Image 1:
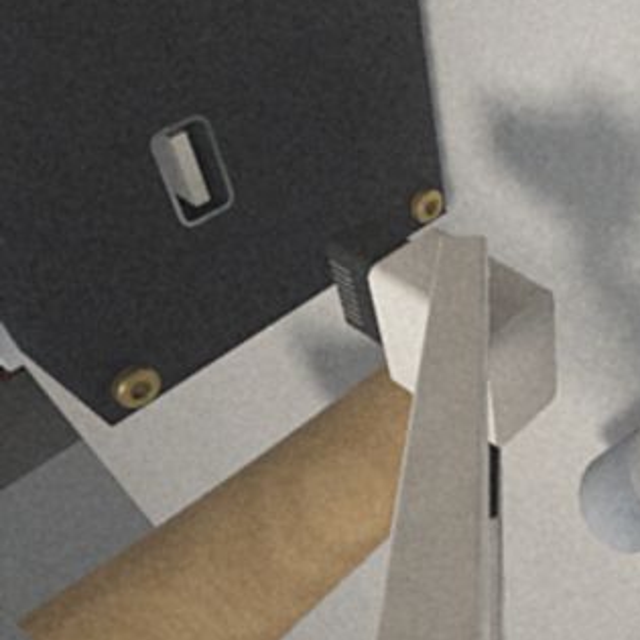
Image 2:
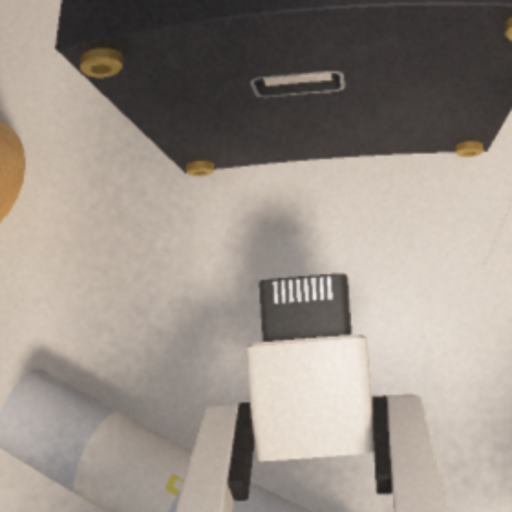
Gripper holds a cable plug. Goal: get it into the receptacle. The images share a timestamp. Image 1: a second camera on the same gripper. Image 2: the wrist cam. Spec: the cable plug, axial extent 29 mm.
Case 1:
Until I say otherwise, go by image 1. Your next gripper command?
It's lined up and straight, so slide it straight in.
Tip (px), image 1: (357, 271)
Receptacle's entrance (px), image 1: (194, 172)
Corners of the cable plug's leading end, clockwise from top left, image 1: (323, 241), (370, 213), (388, 298), (346, 327)
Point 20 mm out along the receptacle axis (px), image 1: (284, 226)
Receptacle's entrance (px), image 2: (298, 84)
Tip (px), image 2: (304, 278)
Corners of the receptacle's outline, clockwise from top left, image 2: (252, 79), (339, 72), (341, 89), (260, 96)
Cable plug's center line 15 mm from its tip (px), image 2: (310, 370)
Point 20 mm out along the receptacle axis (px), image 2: (300, 193)
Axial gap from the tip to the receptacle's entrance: 34.5 mm
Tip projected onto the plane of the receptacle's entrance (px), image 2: (297, 84)
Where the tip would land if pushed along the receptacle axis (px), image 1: (194, 172)
